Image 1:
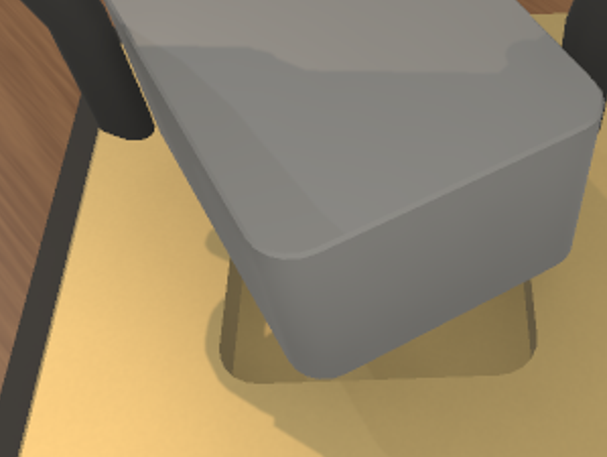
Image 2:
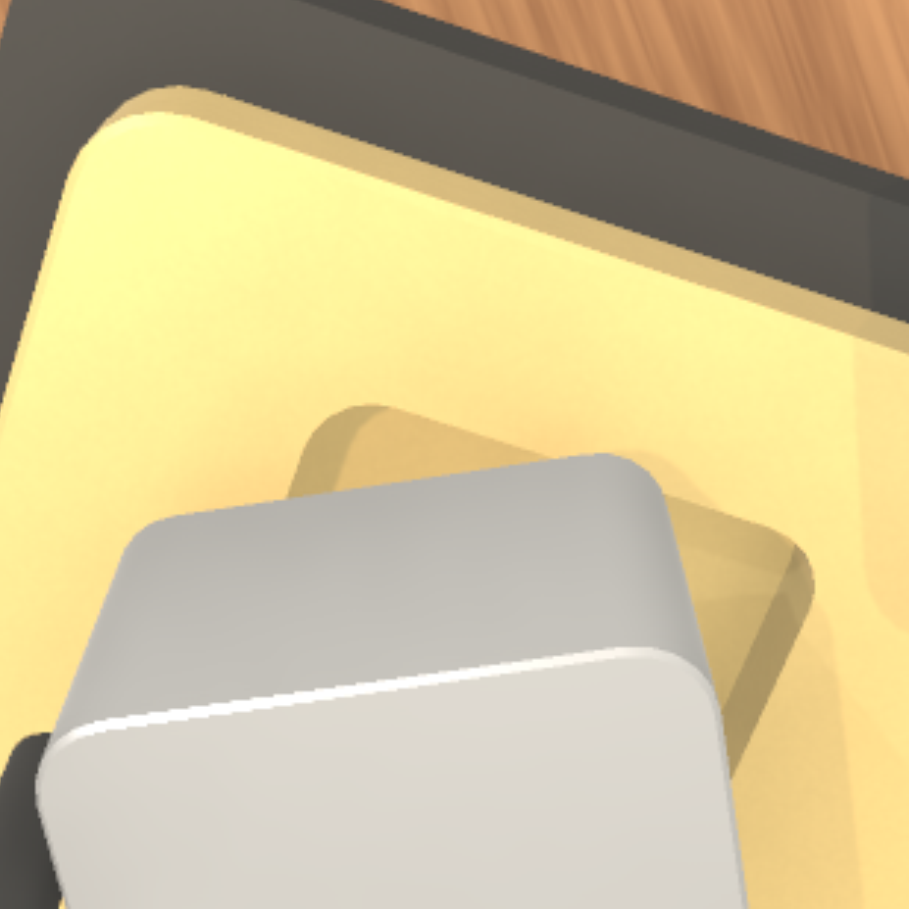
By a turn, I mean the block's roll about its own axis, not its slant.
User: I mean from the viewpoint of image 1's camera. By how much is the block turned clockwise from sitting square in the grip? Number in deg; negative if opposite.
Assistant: -31.4
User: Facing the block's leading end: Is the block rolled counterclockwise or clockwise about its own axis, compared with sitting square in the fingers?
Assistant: clockwise
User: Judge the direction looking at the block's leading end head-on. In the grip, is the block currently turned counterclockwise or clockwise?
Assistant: clockwise
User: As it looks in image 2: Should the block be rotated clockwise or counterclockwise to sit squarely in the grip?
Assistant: clockwise
